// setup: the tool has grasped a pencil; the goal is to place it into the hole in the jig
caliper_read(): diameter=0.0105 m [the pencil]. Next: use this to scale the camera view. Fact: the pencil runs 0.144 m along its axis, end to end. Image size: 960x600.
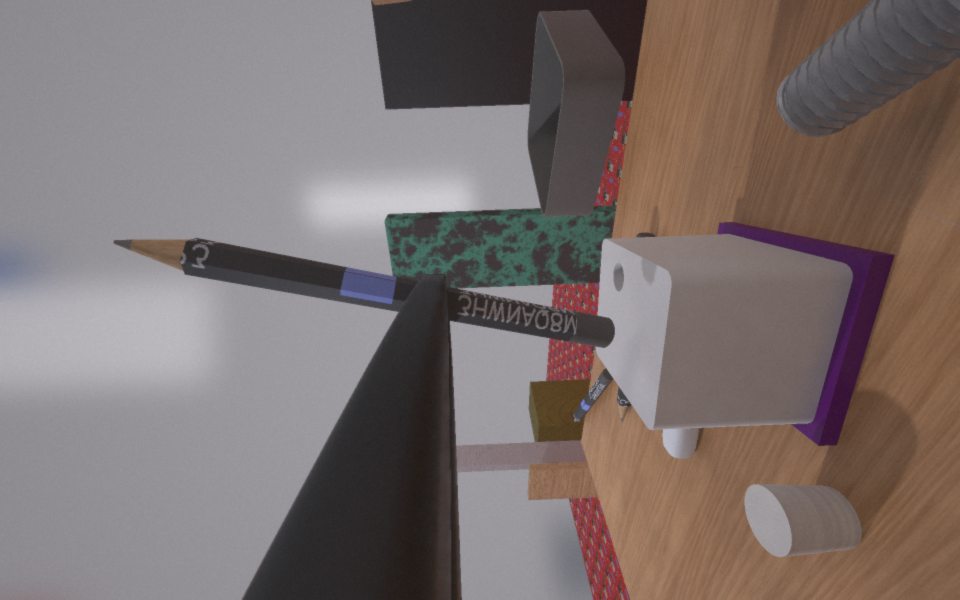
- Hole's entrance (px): (618, 277)
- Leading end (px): (607, 333)
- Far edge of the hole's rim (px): (613, 278)
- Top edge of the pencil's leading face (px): (609, 320)
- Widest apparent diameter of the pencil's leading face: 25 px
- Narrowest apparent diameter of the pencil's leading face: 14 px
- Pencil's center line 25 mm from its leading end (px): (540, 320)
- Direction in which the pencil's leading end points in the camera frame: [0.96, 0.18, 0.23]
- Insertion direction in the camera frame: [1.00, -0.04, 0.01]
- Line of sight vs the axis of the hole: 69.9°
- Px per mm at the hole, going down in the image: 2.6
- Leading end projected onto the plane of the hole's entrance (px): (639, 331)
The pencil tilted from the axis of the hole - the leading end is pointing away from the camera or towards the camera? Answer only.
Away
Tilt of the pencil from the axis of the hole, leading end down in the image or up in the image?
Down
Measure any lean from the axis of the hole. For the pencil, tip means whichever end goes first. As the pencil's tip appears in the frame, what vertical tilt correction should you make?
Tip tilted up
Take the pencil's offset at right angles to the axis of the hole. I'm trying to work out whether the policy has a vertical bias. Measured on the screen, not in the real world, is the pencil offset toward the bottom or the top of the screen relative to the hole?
Bottom
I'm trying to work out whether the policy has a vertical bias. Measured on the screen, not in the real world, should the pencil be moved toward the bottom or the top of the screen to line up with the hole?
Top
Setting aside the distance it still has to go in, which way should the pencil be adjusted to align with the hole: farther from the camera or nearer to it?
Farther
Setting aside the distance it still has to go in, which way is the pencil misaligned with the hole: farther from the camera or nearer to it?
Nearer
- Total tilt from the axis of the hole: 18.4°
